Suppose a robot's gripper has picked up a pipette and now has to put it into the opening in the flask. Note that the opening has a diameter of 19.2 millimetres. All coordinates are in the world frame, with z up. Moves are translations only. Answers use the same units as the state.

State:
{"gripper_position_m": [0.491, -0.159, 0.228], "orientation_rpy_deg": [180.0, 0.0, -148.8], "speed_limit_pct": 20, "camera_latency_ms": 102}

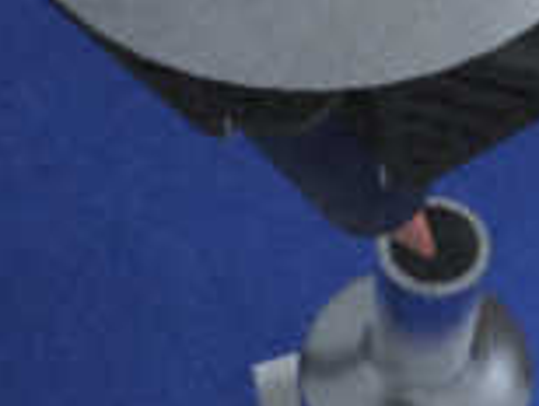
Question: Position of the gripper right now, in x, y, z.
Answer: [0.491, -0.159, 0.228]

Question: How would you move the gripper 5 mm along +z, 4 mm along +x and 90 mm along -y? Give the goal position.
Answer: [0.495, -0.249, 0.233]
